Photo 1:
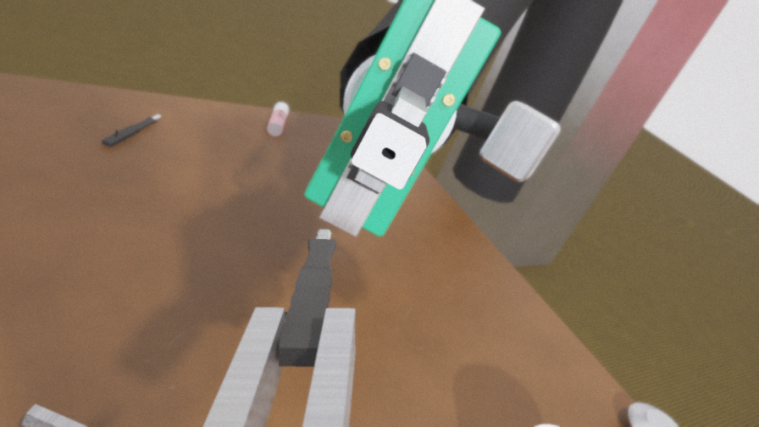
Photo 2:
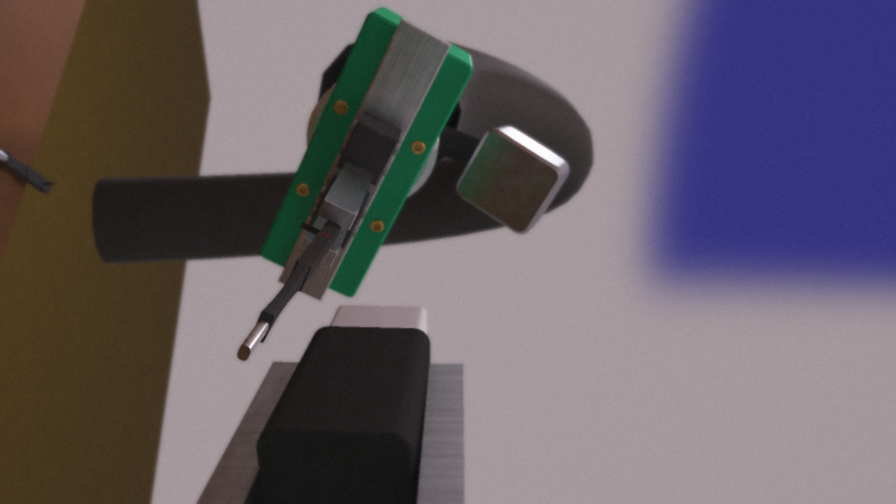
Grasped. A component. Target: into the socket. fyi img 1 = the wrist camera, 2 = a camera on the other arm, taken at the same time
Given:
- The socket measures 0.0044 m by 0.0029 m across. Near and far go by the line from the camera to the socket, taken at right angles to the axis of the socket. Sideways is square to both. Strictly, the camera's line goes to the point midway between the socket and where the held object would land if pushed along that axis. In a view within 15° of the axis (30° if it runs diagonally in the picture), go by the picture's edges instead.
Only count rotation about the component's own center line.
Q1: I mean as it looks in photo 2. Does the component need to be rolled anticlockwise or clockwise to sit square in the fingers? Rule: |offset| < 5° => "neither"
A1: neither
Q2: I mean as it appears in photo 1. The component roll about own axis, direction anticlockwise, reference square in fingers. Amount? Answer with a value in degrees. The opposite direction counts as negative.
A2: -2
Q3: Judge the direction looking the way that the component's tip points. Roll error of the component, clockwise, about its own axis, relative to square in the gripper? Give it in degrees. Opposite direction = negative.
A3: +2
